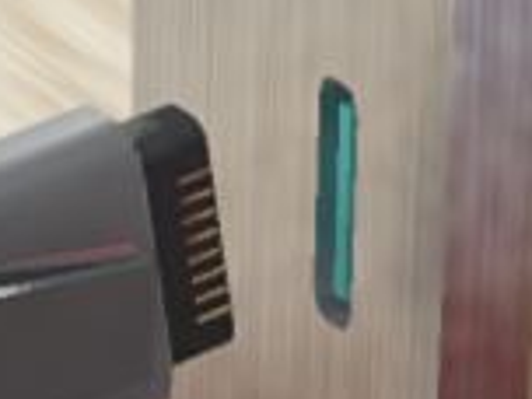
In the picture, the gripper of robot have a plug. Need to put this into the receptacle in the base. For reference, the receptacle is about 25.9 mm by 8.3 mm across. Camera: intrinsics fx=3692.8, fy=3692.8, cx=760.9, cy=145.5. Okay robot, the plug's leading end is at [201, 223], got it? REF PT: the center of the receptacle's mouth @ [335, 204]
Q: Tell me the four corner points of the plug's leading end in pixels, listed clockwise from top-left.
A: [162, 94], [206, 121], [239, 349], [196, 320]

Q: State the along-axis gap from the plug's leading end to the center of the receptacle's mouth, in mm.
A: 14.4 mm

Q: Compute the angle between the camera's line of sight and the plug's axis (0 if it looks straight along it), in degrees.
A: 65°

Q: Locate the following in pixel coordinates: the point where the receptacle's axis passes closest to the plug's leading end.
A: [202, 225]

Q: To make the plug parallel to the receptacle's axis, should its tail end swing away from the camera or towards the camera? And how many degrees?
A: away, 2°

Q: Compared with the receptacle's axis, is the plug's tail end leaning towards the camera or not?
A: yes

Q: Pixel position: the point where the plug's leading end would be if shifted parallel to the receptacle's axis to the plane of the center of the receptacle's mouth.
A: [334, 201]

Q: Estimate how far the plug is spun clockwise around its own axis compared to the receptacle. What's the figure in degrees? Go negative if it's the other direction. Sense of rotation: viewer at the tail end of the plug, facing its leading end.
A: 2

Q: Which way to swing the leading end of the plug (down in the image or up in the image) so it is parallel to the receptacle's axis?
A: down

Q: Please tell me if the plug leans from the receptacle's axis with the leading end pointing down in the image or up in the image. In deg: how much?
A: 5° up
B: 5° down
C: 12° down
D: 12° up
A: D

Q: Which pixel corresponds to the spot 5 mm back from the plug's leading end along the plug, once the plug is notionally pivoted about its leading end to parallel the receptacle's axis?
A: [153, 231]
